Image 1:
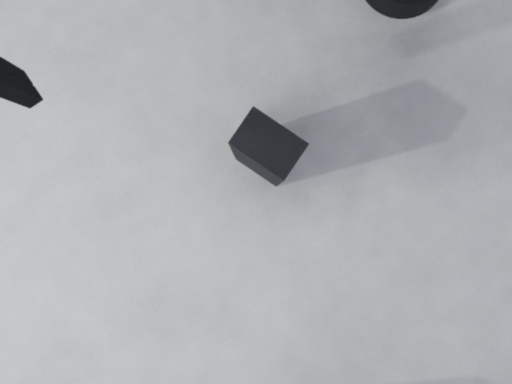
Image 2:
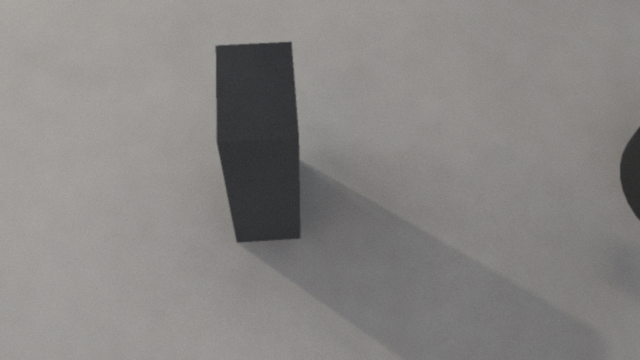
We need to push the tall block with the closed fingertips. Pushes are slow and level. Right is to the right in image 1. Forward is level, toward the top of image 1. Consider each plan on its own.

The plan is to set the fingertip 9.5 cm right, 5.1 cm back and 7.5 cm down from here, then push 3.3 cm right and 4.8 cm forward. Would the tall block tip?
Yes.

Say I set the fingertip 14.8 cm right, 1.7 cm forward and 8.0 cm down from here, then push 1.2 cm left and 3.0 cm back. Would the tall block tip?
Yes.

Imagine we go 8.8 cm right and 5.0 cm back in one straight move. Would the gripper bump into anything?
No
